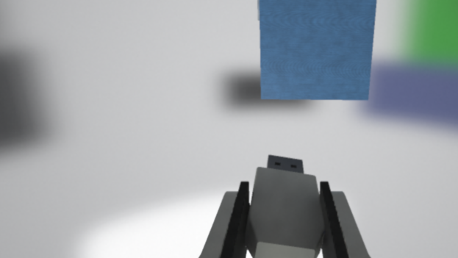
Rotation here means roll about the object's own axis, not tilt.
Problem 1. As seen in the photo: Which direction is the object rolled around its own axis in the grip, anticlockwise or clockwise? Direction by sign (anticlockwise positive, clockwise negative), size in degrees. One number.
-10

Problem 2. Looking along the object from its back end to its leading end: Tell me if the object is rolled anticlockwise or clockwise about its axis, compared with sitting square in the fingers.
Clockwise
